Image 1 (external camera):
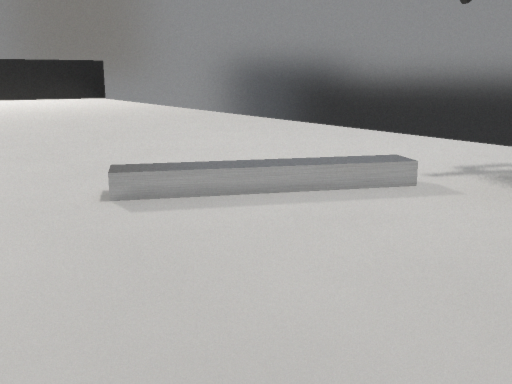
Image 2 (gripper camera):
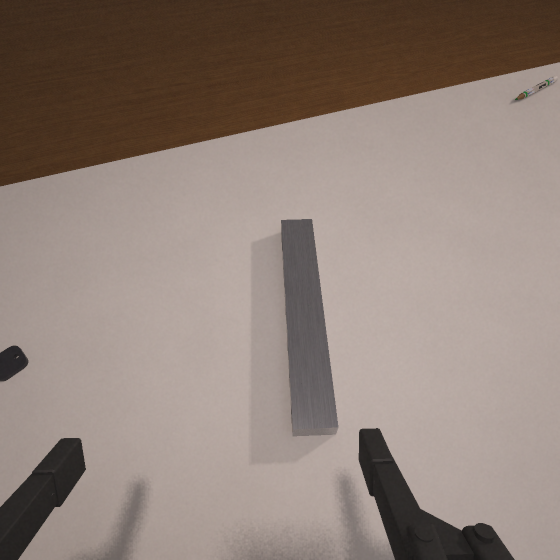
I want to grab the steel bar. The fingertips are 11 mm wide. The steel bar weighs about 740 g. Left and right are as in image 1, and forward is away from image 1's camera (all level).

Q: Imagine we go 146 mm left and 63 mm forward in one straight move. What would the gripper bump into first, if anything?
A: Nothing
